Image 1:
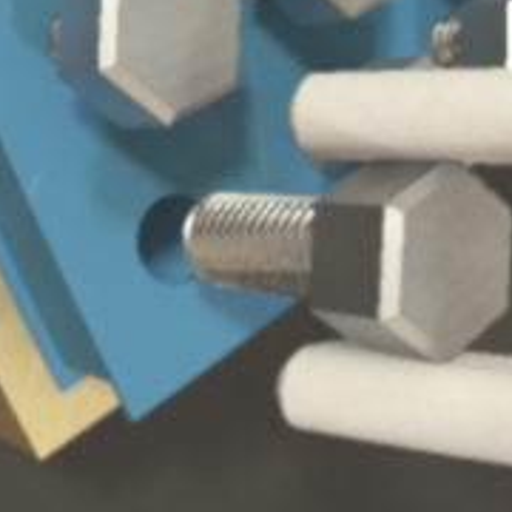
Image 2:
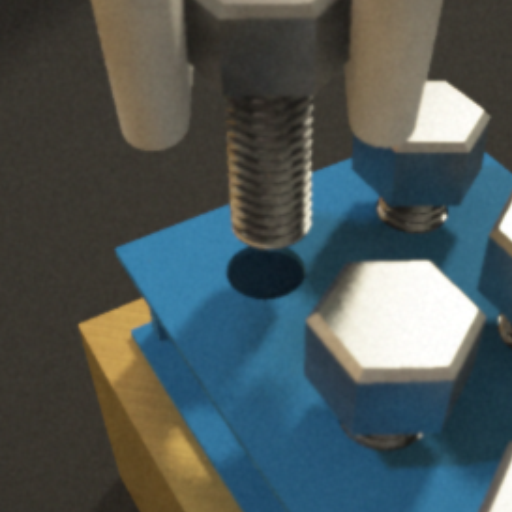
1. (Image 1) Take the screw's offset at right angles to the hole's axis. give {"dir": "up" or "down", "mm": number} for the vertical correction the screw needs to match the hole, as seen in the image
{"dir": "down", "mm": 1}
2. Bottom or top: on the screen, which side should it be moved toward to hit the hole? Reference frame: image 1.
bottom
